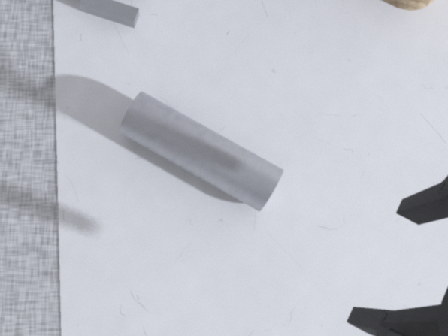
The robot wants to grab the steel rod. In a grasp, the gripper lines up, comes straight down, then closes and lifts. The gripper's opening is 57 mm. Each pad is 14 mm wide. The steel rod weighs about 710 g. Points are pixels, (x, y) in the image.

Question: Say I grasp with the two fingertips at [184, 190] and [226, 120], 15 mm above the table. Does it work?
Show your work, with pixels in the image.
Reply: Way in: clear.
The fingers overlap it by 18 mm from their tips.
Width at the pads: 32 mm
Once gripped, the pads press on it head-on.
Weight: about 710 g
Center of mass: [200, 150], 4 mm horizontally from the middle of where it's gripped
The pads can hold that.
Answer: Yes
